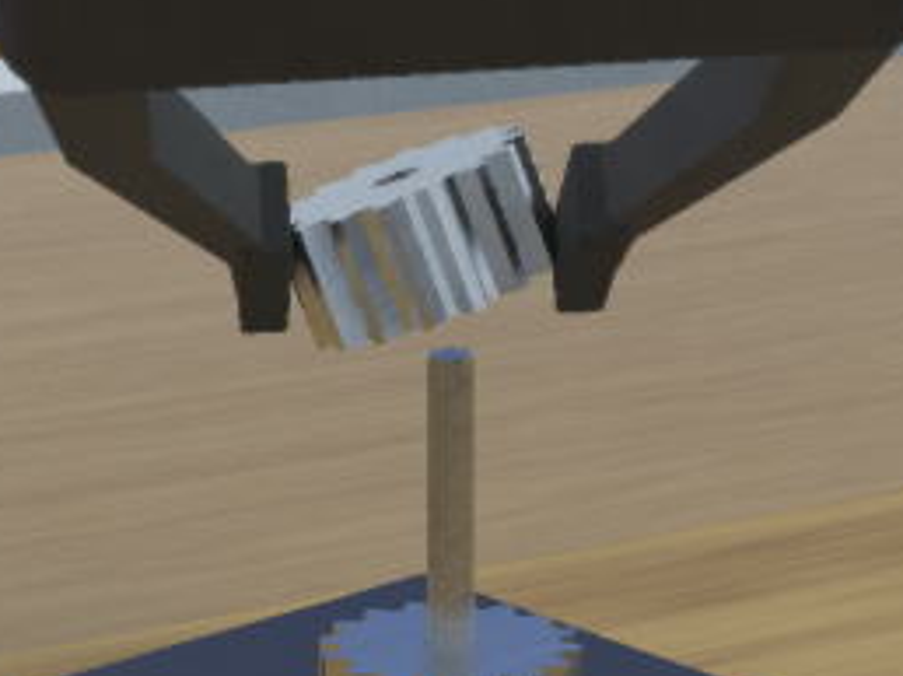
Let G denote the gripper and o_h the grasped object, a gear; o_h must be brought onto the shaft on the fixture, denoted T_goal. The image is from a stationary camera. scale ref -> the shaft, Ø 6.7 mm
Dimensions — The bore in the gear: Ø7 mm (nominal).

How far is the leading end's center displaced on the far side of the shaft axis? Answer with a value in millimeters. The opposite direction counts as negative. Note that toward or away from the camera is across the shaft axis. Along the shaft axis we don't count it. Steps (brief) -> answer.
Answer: Leading end at (440, 295), shaft at (450, 352)
Gap along the axis ≈ 9.9 mm
Pushed straight on, it lands at (440, 366)
Its miss has a component of 14.1 px toward the camera
Scale that way ≈ 1.87 px/mm
Offset = 14.1 / 1.87 = 7.5 mm
=> -7.5
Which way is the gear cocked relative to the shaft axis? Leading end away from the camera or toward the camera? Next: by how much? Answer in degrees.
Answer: Toward, 1 degree
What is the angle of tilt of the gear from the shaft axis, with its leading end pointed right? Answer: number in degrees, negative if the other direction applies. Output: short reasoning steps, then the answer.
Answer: Leading end at (440, 295)
10 mm back along its center line: (415, 228)
If it were straight, that would be at (441, 223)
The difference has a component of 25.8 px left
At about 7.37 px/mm, that's 25.8 / 7.37 = 3.5 mm
Its top leans asin(3.5 / 10) = 20° that way, so its leading end points right
=> +20
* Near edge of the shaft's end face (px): (450, 358)
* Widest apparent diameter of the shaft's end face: 42 px
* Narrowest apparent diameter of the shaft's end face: 11 px
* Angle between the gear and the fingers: 65 degrees
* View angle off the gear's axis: 79 degrees
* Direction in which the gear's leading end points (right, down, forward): [0.35, 0.93, 0.12]
